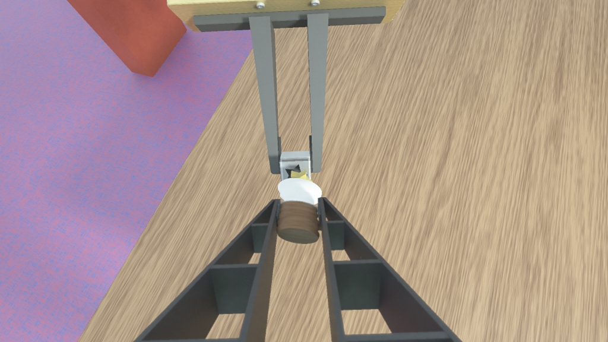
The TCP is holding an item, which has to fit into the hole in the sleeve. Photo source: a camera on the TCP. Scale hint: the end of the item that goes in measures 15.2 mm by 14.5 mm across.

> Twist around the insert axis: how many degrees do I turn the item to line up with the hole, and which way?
12°, counterclockwise

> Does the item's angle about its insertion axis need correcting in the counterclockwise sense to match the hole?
Yes.

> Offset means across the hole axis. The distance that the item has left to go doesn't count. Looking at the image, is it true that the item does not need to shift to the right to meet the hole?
Yes
